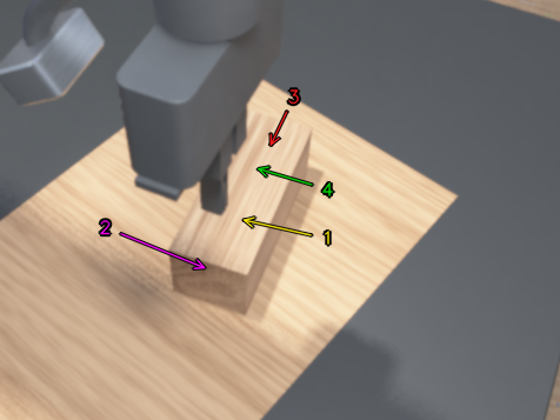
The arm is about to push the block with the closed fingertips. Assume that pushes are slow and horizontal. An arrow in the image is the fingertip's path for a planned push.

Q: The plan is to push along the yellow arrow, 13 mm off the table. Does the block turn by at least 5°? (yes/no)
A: no
